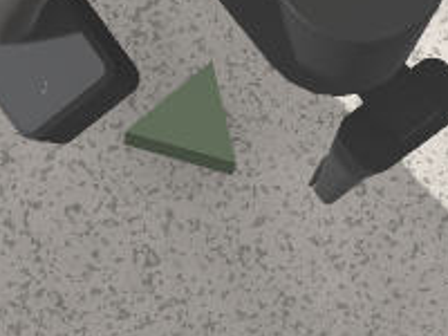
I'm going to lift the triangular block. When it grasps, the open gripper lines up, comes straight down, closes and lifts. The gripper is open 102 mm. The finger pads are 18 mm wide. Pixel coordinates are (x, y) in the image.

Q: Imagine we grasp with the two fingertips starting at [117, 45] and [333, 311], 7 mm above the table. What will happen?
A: It's held firmly, and lifts cleanly.
